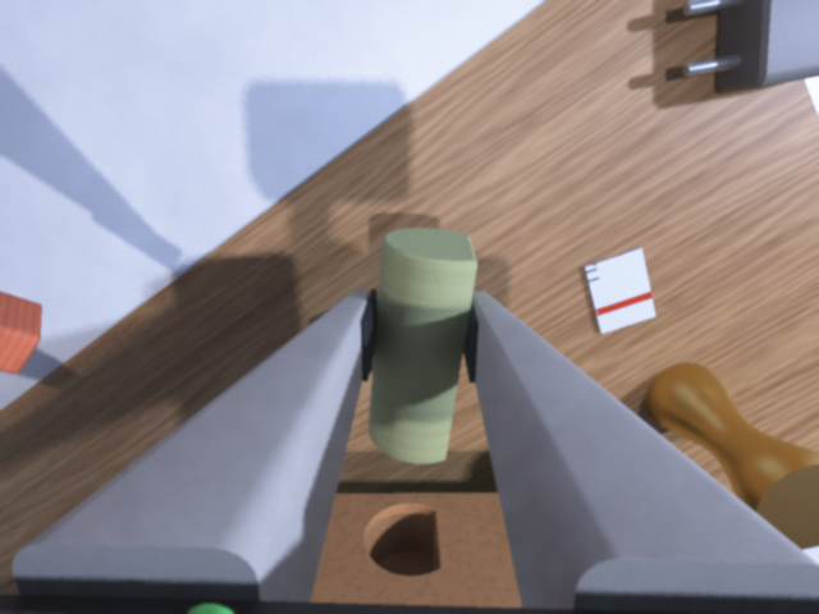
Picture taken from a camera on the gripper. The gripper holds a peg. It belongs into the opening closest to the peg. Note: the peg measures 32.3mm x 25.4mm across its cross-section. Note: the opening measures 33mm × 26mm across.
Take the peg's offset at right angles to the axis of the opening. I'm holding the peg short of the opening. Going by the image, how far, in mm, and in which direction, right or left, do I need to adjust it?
1.6 mm, left

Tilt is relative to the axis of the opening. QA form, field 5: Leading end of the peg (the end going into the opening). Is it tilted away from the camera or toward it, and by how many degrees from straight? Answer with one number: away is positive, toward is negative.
5°

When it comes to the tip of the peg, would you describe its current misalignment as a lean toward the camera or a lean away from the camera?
Away

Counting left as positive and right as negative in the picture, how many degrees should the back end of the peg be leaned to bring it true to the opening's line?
5°

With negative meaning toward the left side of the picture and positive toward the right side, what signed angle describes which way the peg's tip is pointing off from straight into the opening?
-5°

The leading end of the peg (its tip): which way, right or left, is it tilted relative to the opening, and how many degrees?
Left, 5°

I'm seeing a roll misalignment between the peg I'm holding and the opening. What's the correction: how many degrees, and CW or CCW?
2° CCW
